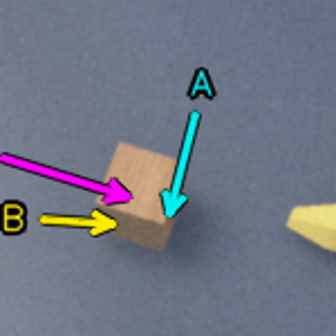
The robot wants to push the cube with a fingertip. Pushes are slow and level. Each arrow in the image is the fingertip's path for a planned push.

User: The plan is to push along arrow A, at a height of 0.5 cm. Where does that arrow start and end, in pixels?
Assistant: From (195, 114) to (169, 212)

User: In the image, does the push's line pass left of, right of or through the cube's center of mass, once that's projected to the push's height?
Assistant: Right of it

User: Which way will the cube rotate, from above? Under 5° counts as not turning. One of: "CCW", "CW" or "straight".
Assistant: CW
